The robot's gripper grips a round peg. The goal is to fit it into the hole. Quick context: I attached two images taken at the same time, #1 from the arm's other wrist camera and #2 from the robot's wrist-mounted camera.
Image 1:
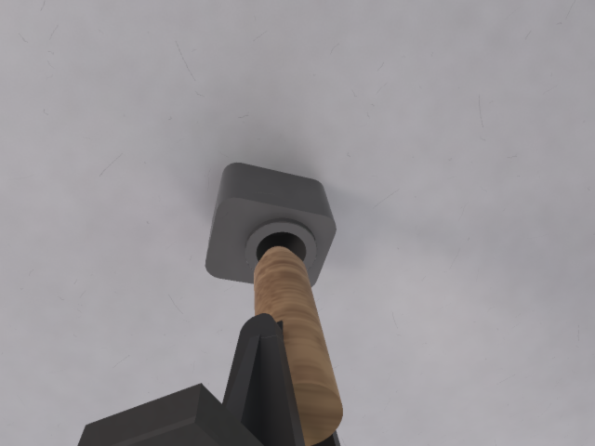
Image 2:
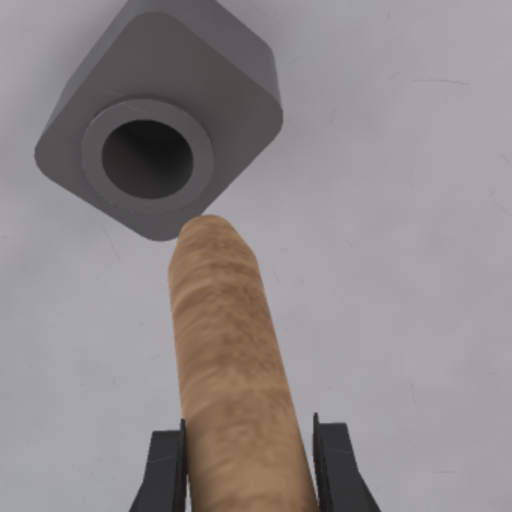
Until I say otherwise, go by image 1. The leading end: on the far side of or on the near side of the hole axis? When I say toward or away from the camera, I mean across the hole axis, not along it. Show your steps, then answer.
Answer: Image 1: leading end at (278, 260), hole at (281, 252)
Image 2: leading end at (206, 235), hole at (147, 160)
Let g be the gap along the axis, d the offset away from image 1's camera, and s the offset to the right in image 1
s ≈ -1.8 mm
In image 1 it looks 3.2 mm out along the axis: 0.59 g + 0.81 d + 0.01 s = 3.2
In image 2 it looks 18.1 mm across the axis (right is positive): -0.99 d - 0.12 s = 18.1
Solving: g = 30.3 mm, d = -18.1 mm
Final answer: Near side

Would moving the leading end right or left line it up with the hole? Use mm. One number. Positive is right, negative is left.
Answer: 1.8

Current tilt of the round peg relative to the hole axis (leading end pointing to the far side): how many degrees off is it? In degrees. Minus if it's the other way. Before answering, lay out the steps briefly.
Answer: If it were straight, the round peg would be seen about 37° from end-on
It's seen about 28° from end-on
Its back end leans 37 - 28 = 9° to the near side, so its leading end points to the far side
Final answer: 9

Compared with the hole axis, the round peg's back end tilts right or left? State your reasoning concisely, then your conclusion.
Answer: Leading end at (278, 260)
50 mm back along its center line: (288, 332)
If it were straight, that would be at (285, 351)
The difference has a component of 4.4 px right
At about 3.05 px/mm, that's 4.4 / 3.05 = 1.4 mm
Its back end leans asin(1.4 / 50) = 2° that way, so its leading end points left
Final answer: Right
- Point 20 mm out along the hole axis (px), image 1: (283, 277)
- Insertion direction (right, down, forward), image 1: [-0.09, -0.53, 0.85]
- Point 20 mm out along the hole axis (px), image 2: (140, 198)
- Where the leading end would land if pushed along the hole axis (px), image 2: (209, 174)
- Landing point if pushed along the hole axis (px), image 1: (275, 224)

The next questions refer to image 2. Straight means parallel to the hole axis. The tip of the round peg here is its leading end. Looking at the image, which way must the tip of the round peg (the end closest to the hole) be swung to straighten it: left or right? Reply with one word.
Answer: right

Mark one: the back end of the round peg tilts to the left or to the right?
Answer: right
